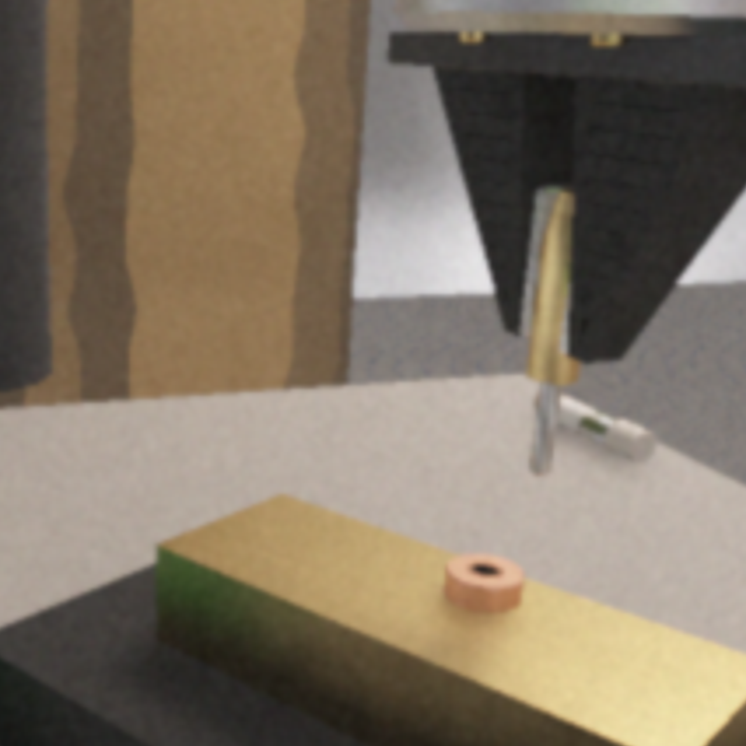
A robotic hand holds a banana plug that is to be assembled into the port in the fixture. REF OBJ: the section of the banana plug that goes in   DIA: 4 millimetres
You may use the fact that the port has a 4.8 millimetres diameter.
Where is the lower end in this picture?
(539, 473)
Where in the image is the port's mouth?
(485, 570)
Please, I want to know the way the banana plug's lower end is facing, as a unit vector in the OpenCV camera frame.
[-0.02, 0.93, 0.36]
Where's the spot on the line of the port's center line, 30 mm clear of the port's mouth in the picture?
(501, 416)
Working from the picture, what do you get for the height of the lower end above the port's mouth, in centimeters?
1.92
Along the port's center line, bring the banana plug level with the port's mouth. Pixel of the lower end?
(527, 569)
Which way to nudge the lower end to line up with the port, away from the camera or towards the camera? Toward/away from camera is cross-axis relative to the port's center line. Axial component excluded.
Towards
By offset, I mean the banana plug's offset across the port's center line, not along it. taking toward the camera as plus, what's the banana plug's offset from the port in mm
-2.6 mm
